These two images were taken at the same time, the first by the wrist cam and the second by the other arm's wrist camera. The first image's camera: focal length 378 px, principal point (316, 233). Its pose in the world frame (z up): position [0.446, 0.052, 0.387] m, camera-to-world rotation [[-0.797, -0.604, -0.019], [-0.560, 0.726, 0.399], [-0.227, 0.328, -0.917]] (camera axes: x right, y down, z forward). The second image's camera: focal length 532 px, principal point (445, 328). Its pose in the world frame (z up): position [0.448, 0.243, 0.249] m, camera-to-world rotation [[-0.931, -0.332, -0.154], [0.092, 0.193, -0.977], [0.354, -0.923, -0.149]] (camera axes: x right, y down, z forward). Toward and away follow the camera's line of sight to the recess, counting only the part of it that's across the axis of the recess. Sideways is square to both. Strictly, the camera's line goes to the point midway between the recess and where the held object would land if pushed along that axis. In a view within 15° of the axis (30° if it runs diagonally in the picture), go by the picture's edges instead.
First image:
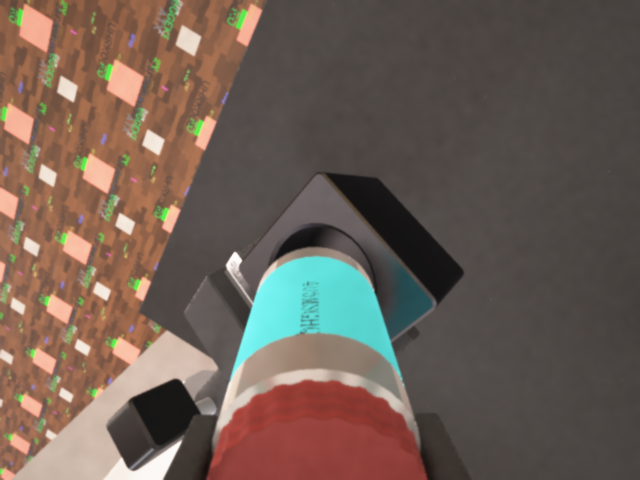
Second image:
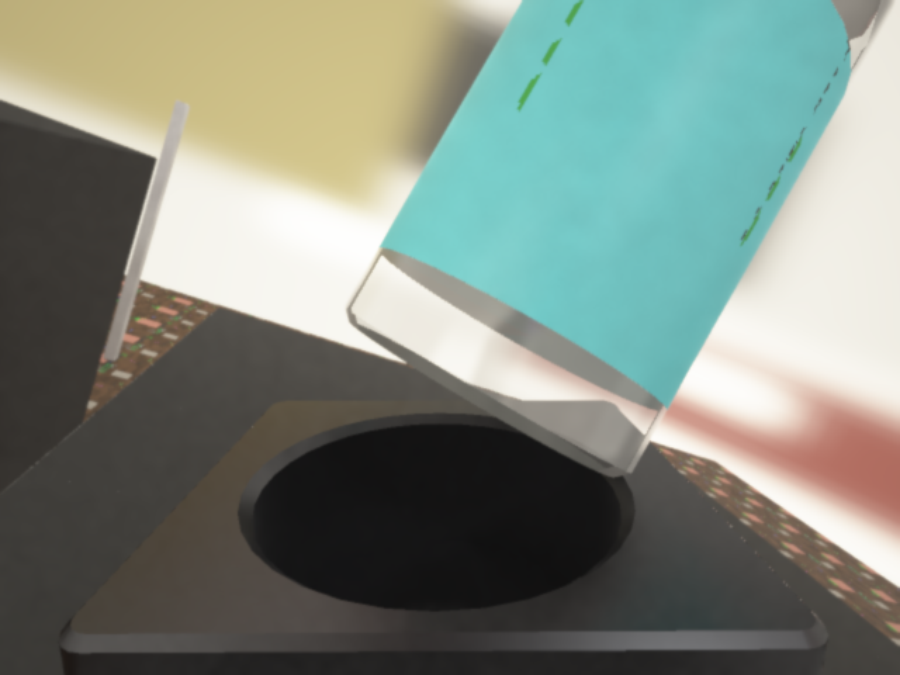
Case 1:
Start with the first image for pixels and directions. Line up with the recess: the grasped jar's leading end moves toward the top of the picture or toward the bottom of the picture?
up
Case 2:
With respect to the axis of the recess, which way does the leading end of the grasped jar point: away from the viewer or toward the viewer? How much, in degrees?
away, 21 degrees
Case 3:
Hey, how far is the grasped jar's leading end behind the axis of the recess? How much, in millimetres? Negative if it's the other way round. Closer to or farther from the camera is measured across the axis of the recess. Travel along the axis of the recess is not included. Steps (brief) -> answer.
The first image: leading end at (315, 299), recess at (317, 285)
The second image: leading end at (478, 394), recess at (437, 478)
Let g be the gap along the axis, d the offset away from the first image's camera, and s the offset downward in the first image
s ≈ 6.3 mm
In the first image it looks 3.5 mm out along the axis: 0.54 g + 0.84 d - 0.02 s = 3.5
In the second image it looks 14.6 mm out along the axis: 0.89 g - 0.43 d - 0.13 s = 14.6
Solving: g = 14.8 mm, d = -5.2 mm
=> -5.2
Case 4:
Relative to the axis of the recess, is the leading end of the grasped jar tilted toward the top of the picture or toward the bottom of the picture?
up
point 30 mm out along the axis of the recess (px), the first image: (285, 299)
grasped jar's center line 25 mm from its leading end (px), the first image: (315, 328)
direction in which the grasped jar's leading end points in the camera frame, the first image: [0.00, -0.32, 0.95]
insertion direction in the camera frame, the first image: [0.50, -0.09, 0.86]
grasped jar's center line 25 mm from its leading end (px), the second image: (545, 276)
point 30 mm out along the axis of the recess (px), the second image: (436, 315)
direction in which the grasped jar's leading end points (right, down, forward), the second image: [-0.50, 0.87, -0.02]
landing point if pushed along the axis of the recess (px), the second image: (477, 470)
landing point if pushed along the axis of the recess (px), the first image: (329, 293)
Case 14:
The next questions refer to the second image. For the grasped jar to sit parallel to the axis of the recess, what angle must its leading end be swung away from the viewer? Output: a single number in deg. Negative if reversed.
14
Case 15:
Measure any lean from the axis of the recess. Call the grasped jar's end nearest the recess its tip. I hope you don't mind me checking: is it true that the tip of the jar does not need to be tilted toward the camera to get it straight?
Yes
